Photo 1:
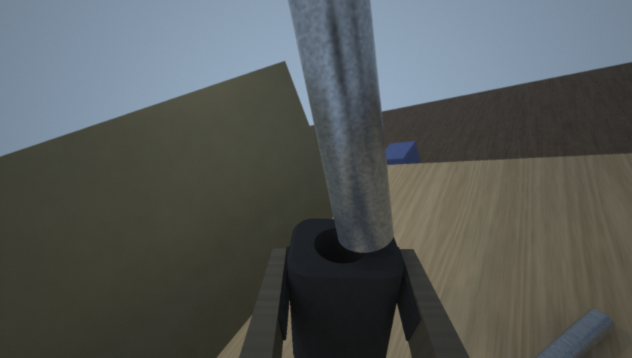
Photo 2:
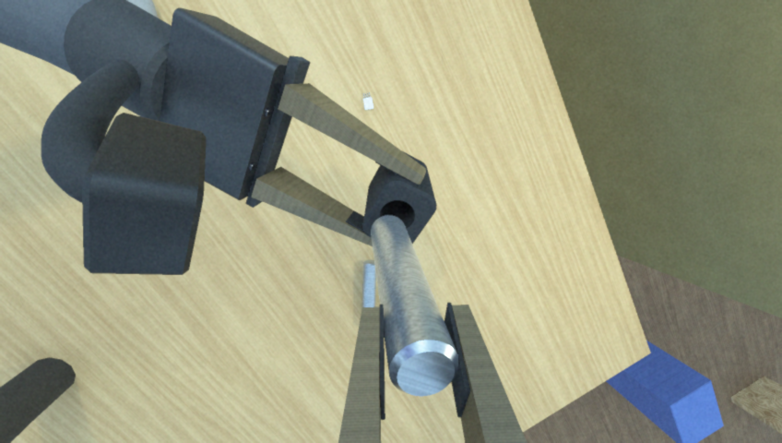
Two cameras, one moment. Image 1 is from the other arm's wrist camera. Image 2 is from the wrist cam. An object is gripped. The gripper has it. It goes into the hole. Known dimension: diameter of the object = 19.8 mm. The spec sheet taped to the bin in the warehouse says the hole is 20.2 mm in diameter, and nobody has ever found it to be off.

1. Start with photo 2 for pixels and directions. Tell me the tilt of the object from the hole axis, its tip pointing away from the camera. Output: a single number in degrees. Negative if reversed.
10
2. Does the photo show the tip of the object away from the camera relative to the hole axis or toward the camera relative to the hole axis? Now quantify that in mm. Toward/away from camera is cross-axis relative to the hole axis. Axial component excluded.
7 mm away
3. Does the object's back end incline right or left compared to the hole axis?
Right
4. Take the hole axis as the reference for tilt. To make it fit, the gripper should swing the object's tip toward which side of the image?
Right
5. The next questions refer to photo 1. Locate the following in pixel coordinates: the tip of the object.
(365, 237)
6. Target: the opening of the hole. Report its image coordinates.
(340, 243)
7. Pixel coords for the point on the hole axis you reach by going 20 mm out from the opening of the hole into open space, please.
(343, 197)
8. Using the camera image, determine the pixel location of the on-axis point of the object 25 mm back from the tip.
(356, 175)
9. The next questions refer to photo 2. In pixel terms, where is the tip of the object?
(387, 230)
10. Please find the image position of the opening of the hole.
(397, 216)
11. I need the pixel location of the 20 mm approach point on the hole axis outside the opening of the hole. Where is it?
(397, 235)
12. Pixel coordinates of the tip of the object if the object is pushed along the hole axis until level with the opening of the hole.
(387, 226)
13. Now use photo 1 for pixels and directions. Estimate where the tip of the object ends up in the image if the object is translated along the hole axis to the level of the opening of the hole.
(364, 247)
